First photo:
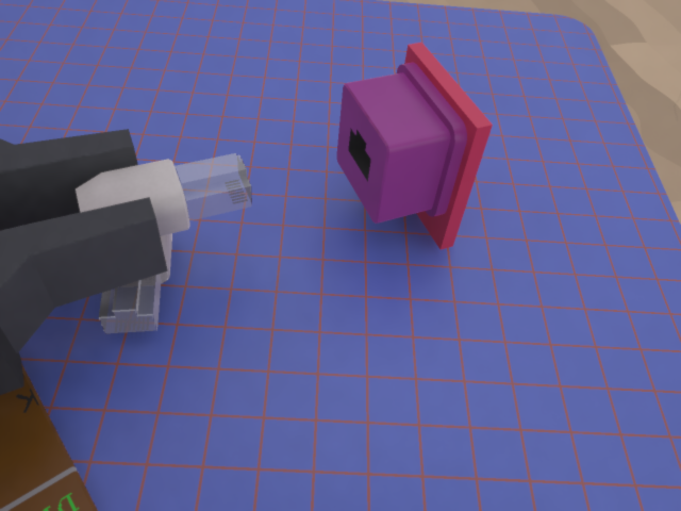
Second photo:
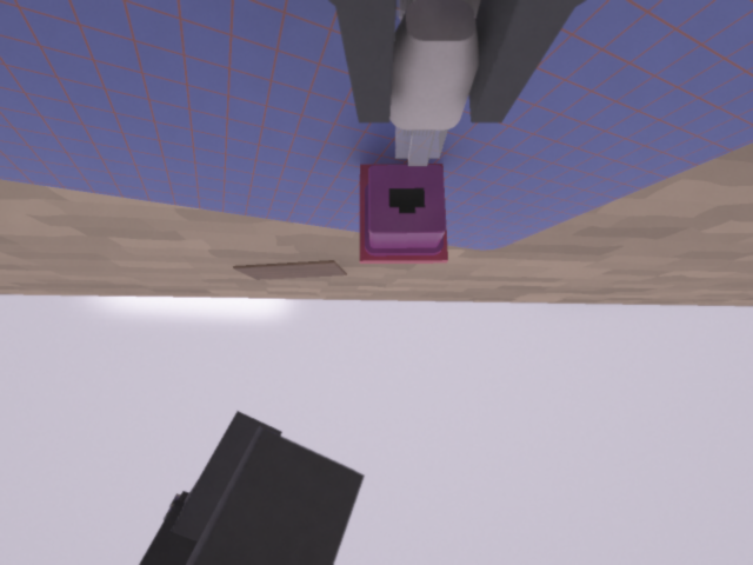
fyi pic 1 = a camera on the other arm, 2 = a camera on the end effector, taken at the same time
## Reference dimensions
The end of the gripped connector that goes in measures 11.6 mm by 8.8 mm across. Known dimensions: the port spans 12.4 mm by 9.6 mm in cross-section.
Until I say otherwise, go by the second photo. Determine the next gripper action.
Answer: It's lined up and straight, so push it straight in.
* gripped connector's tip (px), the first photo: (244, 179)
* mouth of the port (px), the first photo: (359, 154)
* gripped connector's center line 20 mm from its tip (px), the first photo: (158, 198)
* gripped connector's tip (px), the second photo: (417, 147)
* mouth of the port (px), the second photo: (406, 197)
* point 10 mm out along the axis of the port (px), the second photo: (409, 183)
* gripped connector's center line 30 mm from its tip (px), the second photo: (434, 51)
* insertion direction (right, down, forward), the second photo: [0.00, 0.23, 0.97]
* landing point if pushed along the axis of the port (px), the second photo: (407, 197)
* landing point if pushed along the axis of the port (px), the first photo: (358, 154)
